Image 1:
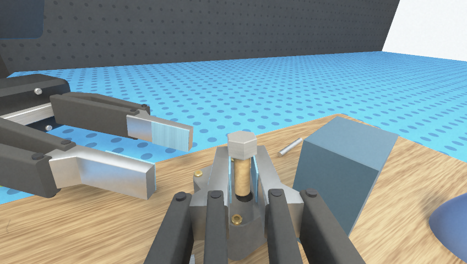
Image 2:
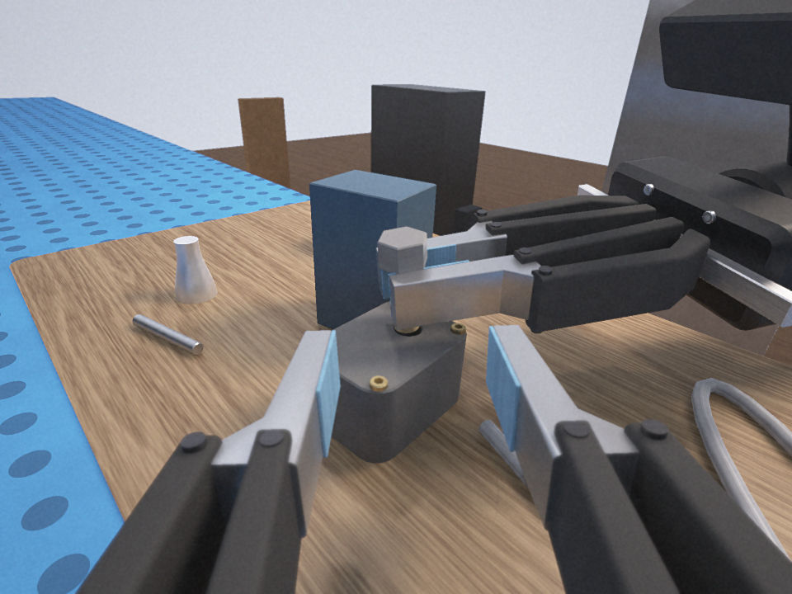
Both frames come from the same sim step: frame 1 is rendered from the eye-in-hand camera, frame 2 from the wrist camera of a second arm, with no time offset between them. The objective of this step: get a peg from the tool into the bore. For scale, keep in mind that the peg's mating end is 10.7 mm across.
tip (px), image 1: (242, 190)
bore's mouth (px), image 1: (244, 194)
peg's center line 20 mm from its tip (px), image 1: (241, 166)
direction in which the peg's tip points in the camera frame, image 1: [0.03, 0.92, 0.38]
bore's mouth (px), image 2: (408, 328)
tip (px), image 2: (406, 325)
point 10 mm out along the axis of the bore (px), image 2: (409, 308)
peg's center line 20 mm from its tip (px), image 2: (404, 285)
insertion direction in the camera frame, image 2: [-0.03, 0.88, 0.47]
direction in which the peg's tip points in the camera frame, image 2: [0.05, 0.84, 0.54]
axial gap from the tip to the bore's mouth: 2.6 mm
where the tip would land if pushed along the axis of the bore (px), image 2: (406, 330)
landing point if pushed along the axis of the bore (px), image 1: (242, 193)

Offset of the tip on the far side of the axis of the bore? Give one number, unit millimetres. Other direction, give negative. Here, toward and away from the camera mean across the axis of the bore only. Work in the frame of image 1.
1.0

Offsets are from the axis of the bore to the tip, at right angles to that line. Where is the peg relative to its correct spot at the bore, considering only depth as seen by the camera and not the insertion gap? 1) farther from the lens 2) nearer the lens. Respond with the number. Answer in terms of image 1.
1

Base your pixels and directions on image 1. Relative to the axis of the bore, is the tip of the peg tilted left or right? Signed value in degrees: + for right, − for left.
4

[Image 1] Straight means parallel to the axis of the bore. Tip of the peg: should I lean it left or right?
Left.

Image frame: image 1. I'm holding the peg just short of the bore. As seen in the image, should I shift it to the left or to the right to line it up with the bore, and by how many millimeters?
To the right, 1.8 mm

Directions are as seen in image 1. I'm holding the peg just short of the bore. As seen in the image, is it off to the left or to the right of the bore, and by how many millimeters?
To the left, 1.8 mm

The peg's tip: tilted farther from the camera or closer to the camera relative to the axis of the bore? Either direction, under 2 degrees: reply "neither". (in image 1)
closer

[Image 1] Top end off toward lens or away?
away

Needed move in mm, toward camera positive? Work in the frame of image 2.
-1.9 mm

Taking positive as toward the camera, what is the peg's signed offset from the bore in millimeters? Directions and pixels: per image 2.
+1.9 mm

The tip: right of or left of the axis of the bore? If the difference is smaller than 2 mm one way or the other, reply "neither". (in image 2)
neither
